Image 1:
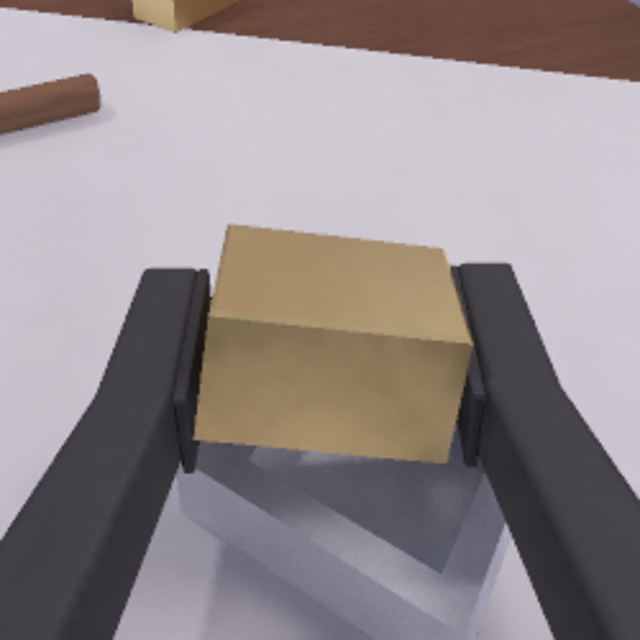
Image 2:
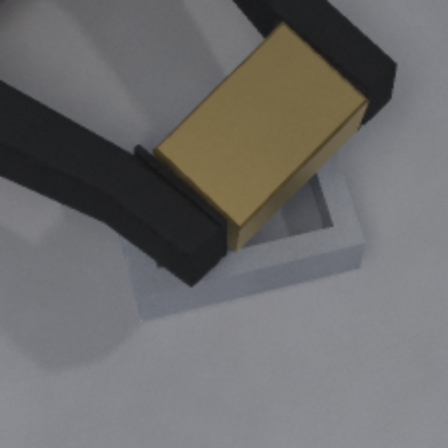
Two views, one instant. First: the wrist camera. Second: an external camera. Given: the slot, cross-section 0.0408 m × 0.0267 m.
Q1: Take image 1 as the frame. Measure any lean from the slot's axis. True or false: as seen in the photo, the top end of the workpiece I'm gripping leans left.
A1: False

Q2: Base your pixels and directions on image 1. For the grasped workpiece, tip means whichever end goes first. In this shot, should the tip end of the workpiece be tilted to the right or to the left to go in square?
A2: It should be tilted to the right.

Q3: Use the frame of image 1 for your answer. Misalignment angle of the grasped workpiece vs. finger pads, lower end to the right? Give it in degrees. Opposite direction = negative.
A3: -9

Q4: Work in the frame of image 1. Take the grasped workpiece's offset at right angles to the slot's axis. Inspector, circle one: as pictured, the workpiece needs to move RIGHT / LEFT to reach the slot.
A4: Right

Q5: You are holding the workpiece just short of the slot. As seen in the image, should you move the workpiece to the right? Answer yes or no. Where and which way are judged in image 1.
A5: Yes

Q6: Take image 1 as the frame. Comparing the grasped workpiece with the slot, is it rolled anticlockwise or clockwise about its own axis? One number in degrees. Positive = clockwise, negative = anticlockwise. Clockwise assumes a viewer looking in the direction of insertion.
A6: -31

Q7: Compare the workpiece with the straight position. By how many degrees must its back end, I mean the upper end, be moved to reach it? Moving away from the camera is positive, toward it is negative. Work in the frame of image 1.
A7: -9°

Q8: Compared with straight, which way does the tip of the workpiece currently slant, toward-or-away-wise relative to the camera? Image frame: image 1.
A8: Toward the camera
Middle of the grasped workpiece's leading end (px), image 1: [319, 395]
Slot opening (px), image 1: [363, 439]
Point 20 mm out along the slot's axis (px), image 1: [366, 355]
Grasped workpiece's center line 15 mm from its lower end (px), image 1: [332, 319]
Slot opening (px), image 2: [230, 195]
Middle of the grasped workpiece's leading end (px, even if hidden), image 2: [256, 153]
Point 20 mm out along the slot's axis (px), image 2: [232, 154]
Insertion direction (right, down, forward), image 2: [0.00, 0.38, 0.92]
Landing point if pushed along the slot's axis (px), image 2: [255, 174]
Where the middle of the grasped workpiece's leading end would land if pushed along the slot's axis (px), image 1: [319, 437]

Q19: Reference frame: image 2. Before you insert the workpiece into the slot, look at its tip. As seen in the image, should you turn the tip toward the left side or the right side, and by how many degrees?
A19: The right side, 2 degrees

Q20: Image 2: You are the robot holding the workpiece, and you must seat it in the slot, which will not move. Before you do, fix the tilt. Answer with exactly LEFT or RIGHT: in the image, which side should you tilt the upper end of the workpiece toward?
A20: LEFT
